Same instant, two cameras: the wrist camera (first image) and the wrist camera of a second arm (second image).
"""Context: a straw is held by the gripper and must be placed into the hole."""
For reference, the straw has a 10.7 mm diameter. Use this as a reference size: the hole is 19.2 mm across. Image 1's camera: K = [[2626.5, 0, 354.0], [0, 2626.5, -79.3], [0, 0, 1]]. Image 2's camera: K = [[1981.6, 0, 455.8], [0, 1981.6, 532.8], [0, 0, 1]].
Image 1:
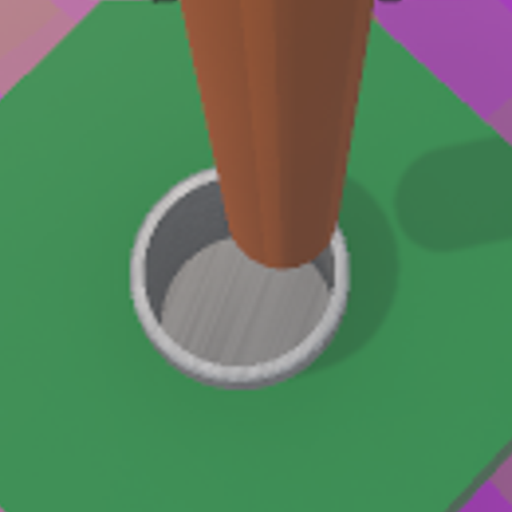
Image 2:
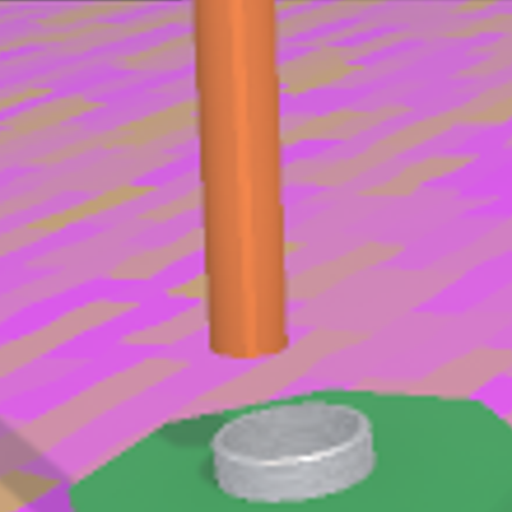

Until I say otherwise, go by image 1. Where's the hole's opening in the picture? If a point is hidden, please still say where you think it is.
(239, 270)

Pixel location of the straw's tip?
(282, 213)

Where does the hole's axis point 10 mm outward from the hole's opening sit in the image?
(236, 251)

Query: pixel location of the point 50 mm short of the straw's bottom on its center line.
(281, 142)

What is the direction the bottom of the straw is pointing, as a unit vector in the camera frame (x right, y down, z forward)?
[-0.02, 0.22, 0.98]

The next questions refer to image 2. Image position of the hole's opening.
(290, 430)

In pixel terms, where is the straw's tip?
(248, 346)

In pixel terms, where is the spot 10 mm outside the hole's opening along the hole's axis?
(281, 362)

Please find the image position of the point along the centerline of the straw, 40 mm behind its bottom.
(236, 51)

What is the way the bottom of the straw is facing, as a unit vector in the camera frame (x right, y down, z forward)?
[0.00, 0.93, 0.37]

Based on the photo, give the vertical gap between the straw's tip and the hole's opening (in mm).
12 mm

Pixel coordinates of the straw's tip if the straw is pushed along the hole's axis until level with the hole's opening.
(260, 425)

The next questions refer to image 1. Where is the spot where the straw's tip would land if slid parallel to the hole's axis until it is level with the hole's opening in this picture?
(284, 237)

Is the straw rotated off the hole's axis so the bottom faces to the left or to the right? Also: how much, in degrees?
left, 1°

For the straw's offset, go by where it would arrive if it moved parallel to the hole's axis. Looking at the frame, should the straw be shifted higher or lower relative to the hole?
Lower

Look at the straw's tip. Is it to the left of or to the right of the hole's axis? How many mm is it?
right, 4 mm

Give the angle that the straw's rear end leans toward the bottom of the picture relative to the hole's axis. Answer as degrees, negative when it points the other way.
+6

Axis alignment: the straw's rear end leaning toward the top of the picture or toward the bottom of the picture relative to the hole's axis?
down

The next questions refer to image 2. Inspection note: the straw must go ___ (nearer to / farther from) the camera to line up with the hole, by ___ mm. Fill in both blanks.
Nearer to, 4 mm

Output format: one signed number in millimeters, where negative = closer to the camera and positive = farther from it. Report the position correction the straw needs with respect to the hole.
-4

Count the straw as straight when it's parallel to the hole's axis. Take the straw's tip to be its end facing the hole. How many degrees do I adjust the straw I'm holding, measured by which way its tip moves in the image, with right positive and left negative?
5°

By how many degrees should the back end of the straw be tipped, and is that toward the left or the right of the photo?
5°, toward the left.
